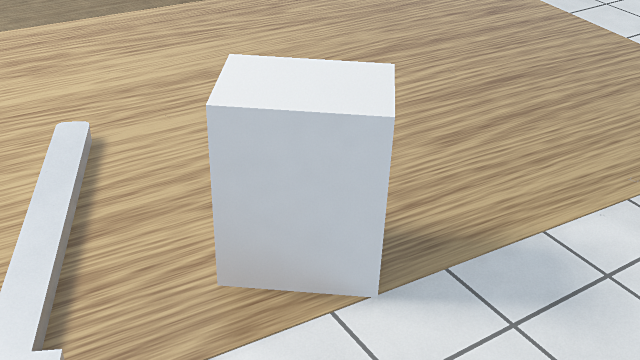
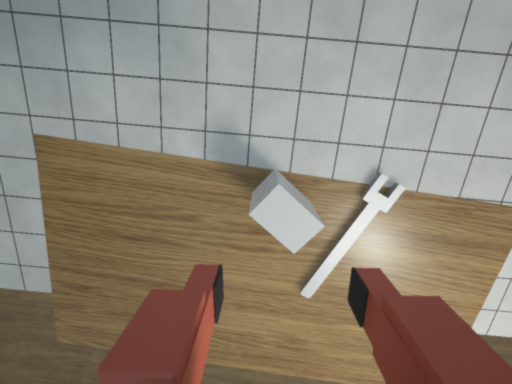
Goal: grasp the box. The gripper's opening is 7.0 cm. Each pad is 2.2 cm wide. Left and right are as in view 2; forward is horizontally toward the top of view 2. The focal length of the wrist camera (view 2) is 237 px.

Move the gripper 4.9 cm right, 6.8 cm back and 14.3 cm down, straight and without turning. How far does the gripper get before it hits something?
All the way

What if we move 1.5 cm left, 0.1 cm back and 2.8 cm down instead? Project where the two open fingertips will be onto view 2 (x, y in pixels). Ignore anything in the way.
[207, 256] and [311, 258]

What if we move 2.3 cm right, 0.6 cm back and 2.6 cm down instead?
[263, 265] and [369, 267]
